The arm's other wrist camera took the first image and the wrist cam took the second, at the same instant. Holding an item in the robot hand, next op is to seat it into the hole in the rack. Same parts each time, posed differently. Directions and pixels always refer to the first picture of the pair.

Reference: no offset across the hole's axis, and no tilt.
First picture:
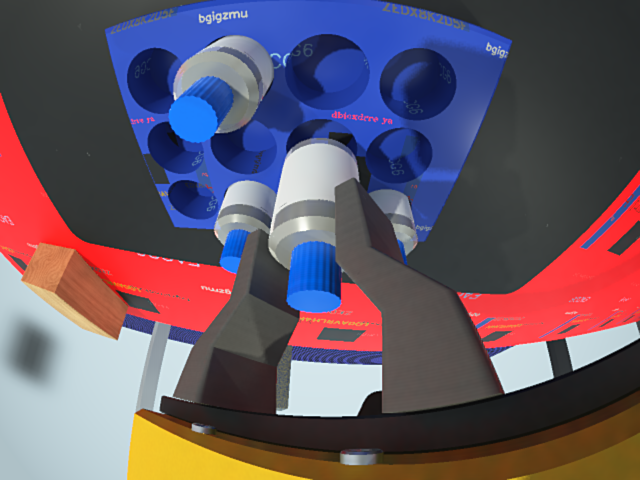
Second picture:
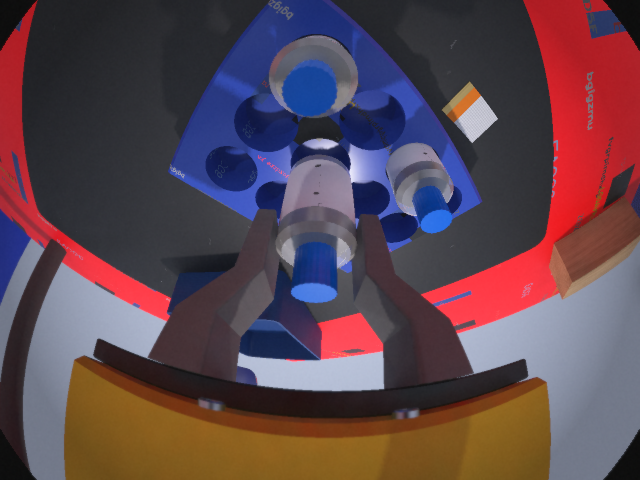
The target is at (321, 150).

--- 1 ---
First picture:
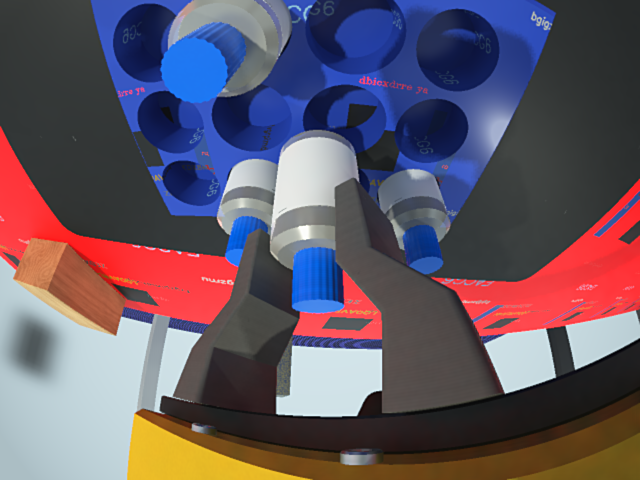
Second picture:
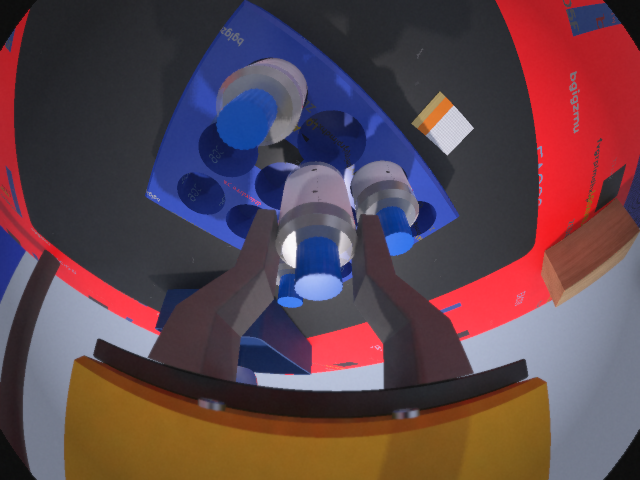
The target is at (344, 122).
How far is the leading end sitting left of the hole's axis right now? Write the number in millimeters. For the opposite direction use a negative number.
8.4

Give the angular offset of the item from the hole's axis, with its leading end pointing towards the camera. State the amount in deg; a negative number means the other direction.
5

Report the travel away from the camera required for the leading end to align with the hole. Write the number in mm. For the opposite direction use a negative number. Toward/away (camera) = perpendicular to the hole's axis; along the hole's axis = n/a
-10.2
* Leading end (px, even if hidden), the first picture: (317, 155)
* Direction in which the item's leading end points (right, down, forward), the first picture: [-0.01, -0.87, 0.50]

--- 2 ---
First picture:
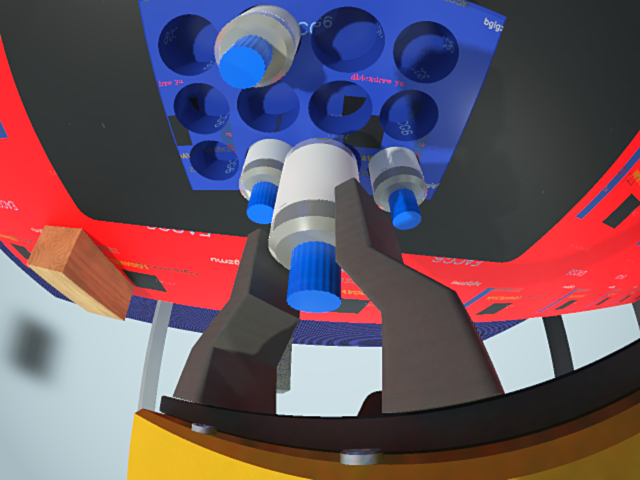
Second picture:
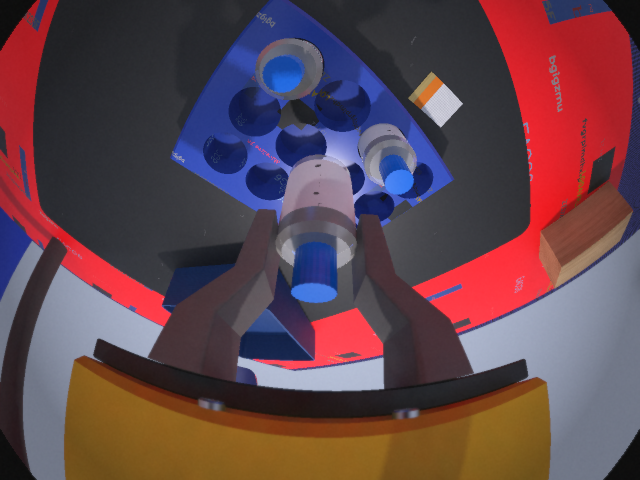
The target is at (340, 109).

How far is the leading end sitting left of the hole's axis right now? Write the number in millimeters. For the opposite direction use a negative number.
7.7

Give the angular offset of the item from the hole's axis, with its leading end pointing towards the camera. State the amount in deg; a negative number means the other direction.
-3

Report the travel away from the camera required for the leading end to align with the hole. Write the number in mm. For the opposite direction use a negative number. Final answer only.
-5.4
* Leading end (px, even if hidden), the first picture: (320, 165)
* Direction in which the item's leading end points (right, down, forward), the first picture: [0.03, -0.78, 0.62]

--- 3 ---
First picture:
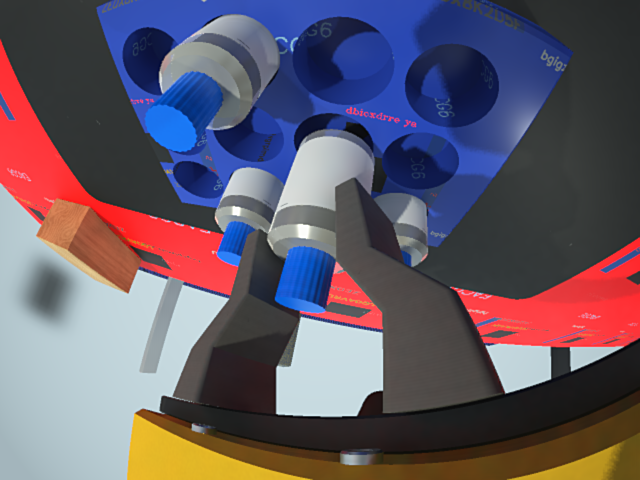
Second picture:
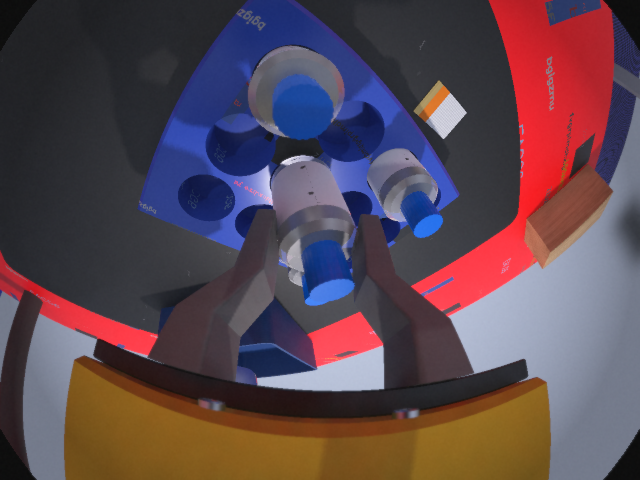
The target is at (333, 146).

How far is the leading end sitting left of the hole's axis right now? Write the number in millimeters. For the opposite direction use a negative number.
-1.8

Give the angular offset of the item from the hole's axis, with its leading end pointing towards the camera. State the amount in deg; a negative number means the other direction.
2

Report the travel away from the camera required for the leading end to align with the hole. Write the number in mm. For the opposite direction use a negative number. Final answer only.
-1.7
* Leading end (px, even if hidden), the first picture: (337, 154)
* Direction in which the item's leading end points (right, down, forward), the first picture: [0.21, -0.86, 0.46]
